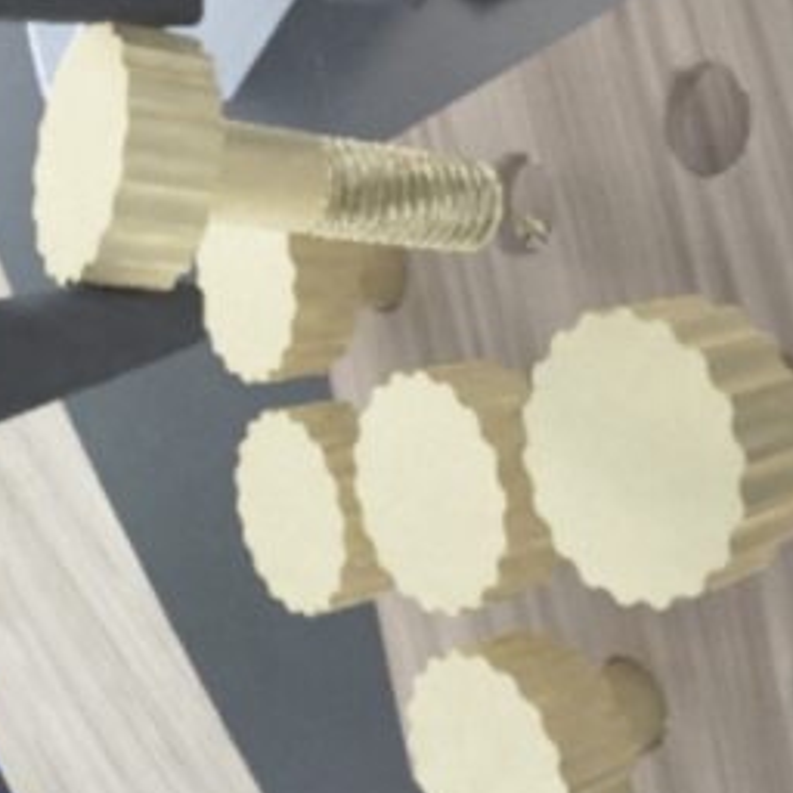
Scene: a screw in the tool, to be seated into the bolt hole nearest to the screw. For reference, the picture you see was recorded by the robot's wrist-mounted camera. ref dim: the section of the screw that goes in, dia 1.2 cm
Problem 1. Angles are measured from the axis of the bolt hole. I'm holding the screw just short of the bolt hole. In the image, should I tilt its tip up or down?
Up
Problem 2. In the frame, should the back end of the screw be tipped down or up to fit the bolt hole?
down
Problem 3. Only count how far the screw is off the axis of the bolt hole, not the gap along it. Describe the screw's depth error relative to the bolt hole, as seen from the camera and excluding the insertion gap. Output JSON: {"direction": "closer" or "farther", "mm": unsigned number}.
{"direction": "farther", "mm": 2.5}
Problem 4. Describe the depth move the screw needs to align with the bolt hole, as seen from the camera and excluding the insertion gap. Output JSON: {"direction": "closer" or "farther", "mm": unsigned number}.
{"direction": "closer", "mm": 2.5}
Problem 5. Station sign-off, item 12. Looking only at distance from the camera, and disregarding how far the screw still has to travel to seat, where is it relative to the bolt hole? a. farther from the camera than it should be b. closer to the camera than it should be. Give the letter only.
a
